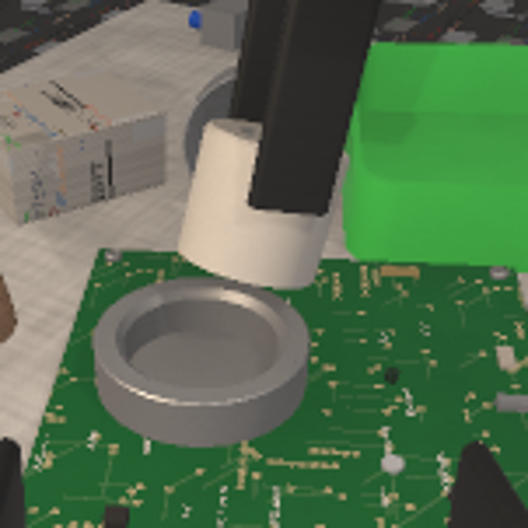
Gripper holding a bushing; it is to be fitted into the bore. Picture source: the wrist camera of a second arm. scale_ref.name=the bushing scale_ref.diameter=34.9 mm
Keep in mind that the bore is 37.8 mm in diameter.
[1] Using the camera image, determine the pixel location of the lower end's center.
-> [246, 262]

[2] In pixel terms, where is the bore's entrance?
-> [201, 334]

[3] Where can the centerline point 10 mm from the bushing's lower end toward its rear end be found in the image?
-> [256, 223]

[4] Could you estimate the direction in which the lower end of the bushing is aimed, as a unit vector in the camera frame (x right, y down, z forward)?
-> [-0.20, 0.87, 0.45]

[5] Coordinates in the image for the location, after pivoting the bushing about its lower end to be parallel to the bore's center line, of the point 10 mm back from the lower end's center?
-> [247, 226]

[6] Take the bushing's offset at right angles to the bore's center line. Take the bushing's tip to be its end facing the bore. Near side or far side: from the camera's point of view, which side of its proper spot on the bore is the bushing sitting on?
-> Far side

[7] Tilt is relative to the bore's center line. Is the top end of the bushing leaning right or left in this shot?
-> Right.

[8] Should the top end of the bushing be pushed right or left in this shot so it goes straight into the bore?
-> Left.

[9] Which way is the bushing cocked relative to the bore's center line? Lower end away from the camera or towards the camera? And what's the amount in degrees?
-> towards, 15 degrees
